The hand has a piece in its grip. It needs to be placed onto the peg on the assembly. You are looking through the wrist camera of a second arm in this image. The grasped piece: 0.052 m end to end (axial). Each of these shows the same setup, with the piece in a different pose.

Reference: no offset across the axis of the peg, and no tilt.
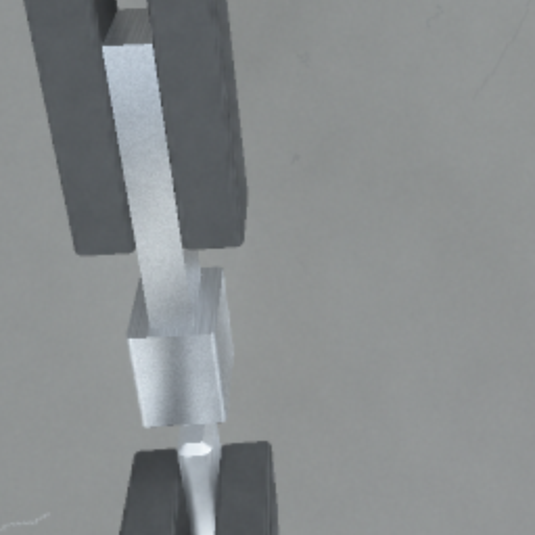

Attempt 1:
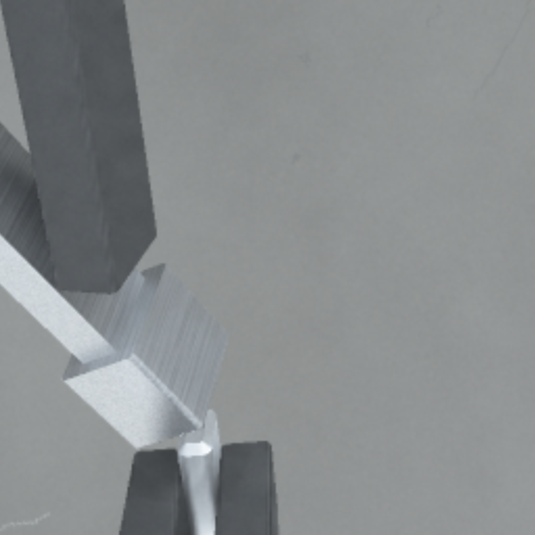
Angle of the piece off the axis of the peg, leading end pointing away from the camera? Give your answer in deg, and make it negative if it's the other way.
1
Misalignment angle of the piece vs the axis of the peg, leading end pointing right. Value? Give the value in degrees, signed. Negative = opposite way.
29
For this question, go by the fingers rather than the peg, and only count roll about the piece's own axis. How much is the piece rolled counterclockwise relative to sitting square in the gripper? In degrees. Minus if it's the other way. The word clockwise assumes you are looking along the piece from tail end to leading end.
3
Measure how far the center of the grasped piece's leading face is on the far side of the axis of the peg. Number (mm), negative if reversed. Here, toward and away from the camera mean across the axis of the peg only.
-6.3
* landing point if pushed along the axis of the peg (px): (194, 454)
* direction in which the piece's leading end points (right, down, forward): [0.49, 0.66, 0.57]

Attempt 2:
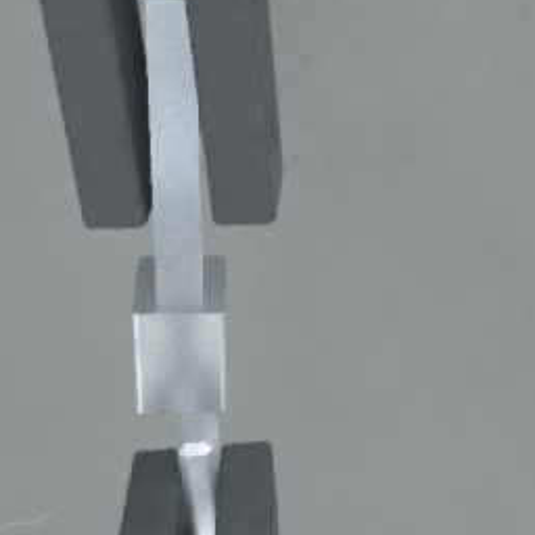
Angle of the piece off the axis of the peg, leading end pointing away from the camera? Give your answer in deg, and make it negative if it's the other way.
-5
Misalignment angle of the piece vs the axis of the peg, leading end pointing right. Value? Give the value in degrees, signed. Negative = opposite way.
-6
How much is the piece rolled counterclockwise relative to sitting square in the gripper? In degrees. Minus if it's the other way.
8
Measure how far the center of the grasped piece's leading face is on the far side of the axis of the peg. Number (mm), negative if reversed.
-4.5
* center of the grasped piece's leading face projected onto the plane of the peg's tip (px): (193, 446)
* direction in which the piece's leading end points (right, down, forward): [-0.06, 0.89, 0.44]

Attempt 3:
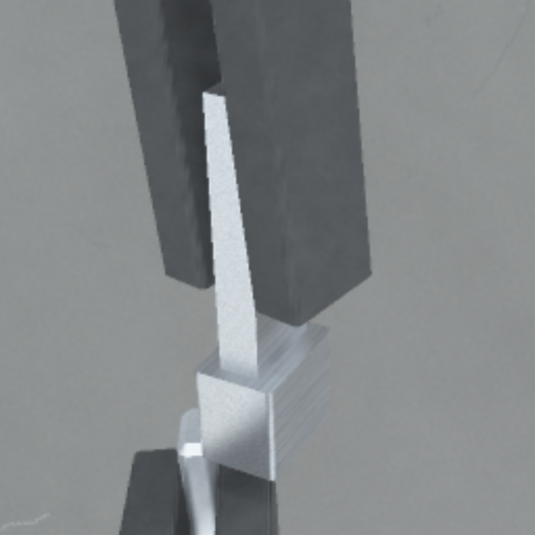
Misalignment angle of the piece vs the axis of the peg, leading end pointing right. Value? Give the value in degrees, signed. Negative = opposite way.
-3
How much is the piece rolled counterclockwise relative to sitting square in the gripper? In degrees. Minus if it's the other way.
13
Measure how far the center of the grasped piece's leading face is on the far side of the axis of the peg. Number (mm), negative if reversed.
-6.5
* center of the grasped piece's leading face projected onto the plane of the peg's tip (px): (269, 443)
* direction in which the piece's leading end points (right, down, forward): [-0.03, 0.85, 0.53]

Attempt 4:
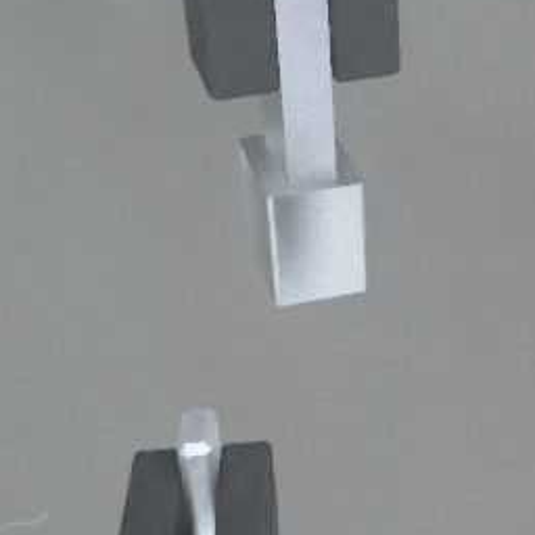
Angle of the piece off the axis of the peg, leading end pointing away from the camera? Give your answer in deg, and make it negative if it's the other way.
0
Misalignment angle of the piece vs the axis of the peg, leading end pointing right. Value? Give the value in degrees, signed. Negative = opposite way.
0
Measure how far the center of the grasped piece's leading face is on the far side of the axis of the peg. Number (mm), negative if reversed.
-9.7
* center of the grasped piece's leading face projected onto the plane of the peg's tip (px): (321, 452)
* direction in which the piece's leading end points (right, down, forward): [0.02, 0.84, 0.54]

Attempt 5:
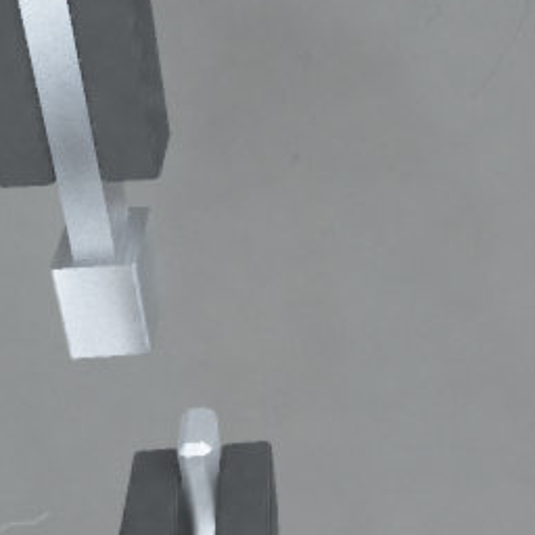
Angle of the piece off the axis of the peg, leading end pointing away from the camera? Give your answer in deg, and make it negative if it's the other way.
-1
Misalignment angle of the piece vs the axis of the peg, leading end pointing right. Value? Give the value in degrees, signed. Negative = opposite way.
0
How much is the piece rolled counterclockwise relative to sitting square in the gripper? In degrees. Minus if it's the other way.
0
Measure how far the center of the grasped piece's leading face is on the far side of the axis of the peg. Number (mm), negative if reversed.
12.1
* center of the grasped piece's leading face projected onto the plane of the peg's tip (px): (131, 386)
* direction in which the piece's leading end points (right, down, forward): [0.04, 0.85, 0.53]

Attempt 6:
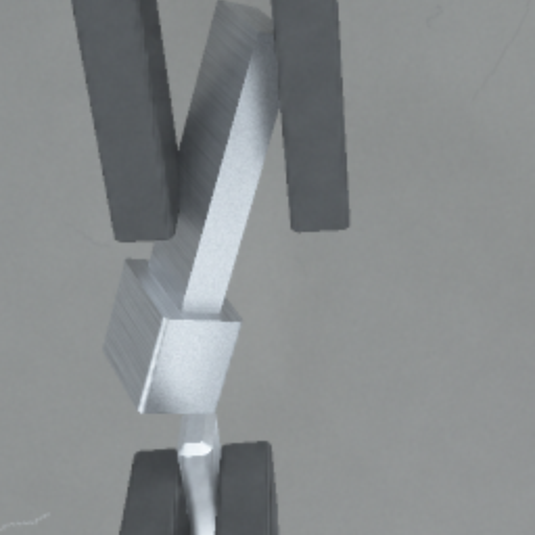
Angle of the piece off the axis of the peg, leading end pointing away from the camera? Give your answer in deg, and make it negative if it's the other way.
-4
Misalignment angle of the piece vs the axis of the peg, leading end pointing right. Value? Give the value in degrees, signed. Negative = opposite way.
-21
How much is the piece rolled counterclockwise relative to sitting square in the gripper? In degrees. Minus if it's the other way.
27
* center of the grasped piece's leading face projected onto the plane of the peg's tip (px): (165, 426)
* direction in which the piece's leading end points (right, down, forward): [-0.31, 0.87, 0.37]

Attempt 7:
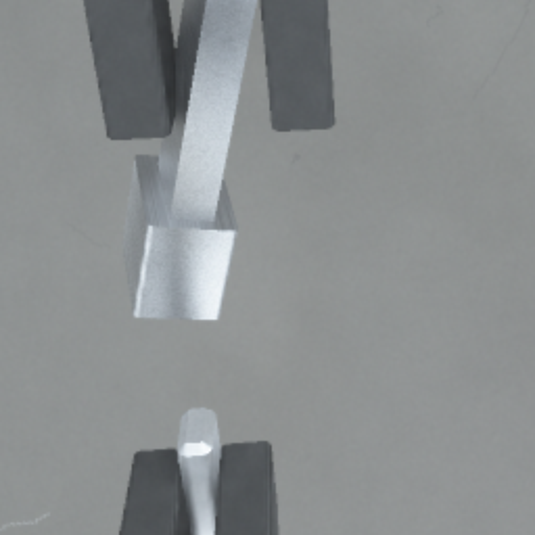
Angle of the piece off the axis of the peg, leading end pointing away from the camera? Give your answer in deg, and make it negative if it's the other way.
7
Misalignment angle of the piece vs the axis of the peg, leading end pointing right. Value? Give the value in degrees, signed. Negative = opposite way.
-15
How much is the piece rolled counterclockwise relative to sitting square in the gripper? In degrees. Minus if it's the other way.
12
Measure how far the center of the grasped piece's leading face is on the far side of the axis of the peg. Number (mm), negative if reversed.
4.3
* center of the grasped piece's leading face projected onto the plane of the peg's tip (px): (189, 407)
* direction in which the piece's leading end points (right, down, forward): [-0.25, 0.79, 0.56]
